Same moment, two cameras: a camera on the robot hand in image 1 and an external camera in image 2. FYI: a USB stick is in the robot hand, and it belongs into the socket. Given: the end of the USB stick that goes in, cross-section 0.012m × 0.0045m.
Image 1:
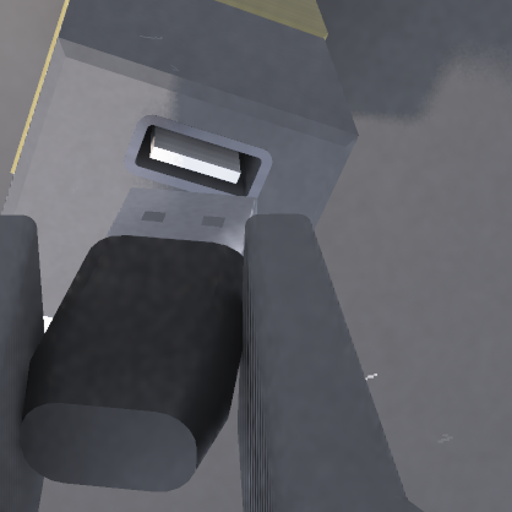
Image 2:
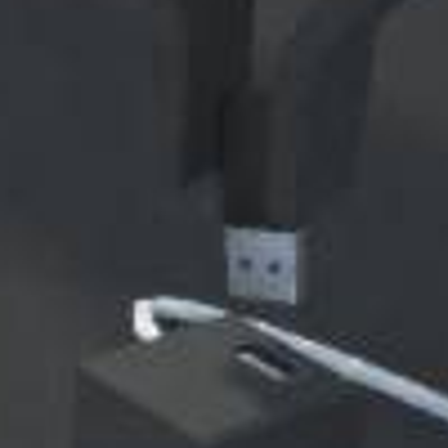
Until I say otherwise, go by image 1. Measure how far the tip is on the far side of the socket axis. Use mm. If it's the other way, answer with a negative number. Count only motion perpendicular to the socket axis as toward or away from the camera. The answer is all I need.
0

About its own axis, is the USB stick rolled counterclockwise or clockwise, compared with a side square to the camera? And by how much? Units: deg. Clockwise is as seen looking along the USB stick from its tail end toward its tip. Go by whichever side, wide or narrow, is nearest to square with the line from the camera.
17° counterclockwise

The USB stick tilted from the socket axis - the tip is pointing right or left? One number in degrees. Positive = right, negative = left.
+10

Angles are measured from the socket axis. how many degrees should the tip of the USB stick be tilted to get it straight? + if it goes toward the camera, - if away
+4°

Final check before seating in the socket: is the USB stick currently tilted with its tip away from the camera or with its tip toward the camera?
It is tilted with its tip 4° away from the camera.

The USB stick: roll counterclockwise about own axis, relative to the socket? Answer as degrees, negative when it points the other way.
+19

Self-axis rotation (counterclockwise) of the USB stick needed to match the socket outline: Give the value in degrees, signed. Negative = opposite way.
-19
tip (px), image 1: [193, 212]
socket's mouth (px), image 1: [198, 161]
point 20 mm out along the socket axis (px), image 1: [202, 269]
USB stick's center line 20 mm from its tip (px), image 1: [150, 332]
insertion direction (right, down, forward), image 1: [-0.10, -0.45, 0.89]
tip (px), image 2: [268, 296]
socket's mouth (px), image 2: [266, 359]
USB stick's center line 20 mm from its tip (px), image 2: [261, 174]
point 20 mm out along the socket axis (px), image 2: [275, 246]
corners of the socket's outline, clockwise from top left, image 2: [228, 349], [252, 341], [304, 370], [280, 379]
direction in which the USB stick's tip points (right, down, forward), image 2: [0.08, 0.93, 0.36]
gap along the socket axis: 11 mm
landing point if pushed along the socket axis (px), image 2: [264, 357]
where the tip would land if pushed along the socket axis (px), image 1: [192, 158]

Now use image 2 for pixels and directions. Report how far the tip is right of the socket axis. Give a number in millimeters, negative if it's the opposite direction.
0
